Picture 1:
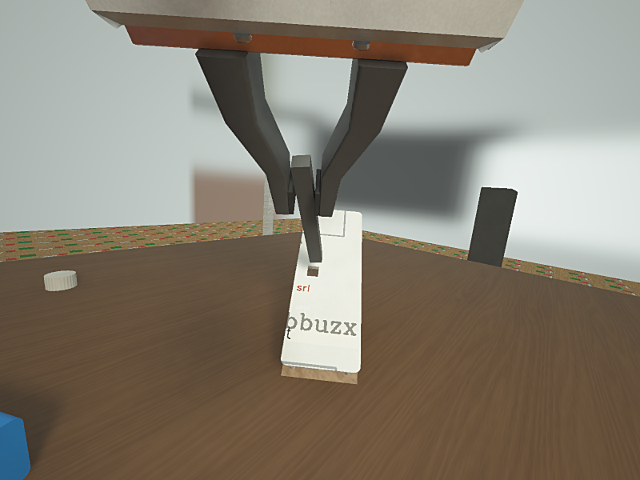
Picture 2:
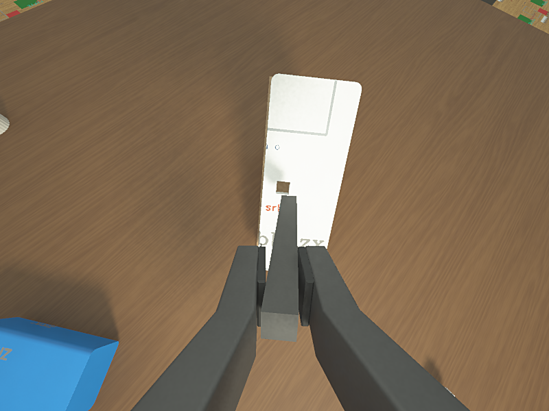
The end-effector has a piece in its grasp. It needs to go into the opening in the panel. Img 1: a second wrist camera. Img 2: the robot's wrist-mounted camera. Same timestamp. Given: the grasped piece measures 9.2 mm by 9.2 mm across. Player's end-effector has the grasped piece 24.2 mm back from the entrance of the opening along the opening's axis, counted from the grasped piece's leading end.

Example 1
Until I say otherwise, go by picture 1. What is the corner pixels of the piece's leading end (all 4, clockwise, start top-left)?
[310, 252], [322, 252], [322, 262], [309, 262]
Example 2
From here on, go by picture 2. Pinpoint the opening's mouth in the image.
[282, 188]
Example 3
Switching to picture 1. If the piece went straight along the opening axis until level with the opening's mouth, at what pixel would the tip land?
[316, 272]
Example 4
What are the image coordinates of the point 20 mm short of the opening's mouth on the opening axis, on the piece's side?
[312, 258]
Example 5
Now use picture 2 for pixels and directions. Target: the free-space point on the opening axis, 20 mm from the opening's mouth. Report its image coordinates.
[284, 198]
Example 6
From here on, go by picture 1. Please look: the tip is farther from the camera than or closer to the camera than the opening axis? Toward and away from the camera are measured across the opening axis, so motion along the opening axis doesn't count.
closer
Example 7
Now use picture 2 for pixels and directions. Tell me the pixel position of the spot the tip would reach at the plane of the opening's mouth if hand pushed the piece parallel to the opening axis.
[286, 189]
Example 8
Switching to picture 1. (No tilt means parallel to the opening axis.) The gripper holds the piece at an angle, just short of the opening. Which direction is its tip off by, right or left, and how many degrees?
Right, 5 degrees
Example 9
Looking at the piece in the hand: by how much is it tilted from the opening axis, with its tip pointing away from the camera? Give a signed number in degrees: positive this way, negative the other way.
-1
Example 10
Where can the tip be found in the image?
[316, 257]
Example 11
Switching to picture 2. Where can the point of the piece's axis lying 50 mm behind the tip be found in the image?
[285, 246]
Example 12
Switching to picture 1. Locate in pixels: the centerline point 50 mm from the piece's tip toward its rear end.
[309, 212]
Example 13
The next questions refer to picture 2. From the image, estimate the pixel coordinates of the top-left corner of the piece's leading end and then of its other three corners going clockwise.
[281, 195], [296, 195], [295, 209], [281, 209]
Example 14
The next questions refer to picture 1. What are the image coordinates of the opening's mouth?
[312, 271]
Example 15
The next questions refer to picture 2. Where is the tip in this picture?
[288, 202]
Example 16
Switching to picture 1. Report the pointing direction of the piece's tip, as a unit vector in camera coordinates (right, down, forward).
[0.07, 0.59, 0.80]
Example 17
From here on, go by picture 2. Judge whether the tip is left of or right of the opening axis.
right
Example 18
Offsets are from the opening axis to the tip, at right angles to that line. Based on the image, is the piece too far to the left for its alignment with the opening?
No
